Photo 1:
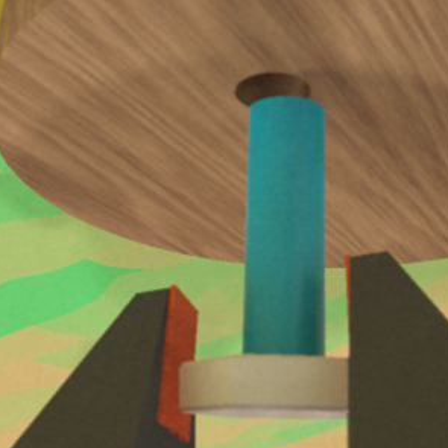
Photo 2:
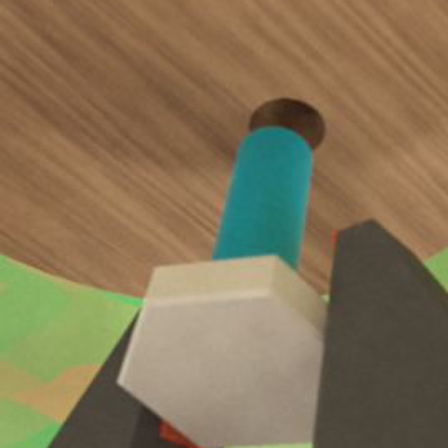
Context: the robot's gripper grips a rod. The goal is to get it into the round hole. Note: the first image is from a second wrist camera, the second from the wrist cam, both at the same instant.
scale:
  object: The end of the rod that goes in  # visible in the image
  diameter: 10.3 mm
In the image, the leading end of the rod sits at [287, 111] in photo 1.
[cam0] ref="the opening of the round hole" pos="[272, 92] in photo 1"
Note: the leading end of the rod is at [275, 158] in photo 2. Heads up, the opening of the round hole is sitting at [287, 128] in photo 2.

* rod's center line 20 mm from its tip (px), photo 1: [284, 257]
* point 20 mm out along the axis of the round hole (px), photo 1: [273, 226]
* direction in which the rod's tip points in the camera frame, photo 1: [0.02, -0.94, 0.35]
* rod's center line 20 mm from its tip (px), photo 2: [256, 254]
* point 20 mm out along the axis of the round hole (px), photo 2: [273, 234]
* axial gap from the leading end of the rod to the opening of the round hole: 4.0 mm
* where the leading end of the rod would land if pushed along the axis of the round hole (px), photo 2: [277, 139]
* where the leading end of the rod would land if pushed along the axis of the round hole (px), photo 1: [286, 86]
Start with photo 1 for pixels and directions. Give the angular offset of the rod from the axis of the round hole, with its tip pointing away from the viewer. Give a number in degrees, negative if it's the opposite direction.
-7.2
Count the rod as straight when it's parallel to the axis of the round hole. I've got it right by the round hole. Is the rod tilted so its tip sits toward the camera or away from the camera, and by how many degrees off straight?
Tip toward the camera, 7.2°
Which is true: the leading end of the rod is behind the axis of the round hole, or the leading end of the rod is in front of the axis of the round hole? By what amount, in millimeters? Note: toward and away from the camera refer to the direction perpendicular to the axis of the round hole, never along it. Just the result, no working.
1.6 mm in front
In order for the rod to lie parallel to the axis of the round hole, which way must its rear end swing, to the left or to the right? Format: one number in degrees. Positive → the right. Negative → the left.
+1.4
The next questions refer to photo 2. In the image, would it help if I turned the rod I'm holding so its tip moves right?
No
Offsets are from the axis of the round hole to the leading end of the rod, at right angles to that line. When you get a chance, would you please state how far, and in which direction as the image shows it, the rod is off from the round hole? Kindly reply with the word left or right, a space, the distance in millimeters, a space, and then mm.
left 1.1 mm
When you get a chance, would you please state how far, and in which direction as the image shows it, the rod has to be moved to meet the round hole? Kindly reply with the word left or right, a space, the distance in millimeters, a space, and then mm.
right 1.1 mm
